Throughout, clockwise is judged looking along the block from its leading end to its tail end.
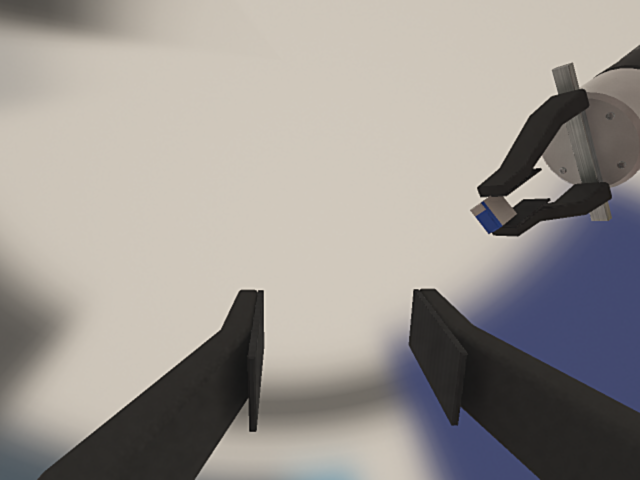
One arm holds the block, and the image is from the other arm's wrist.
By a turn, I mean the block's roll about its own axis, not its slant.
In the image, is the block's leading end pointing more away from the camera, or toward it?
Toward

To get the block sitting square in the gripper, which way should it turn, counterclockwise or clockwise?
Clockwise
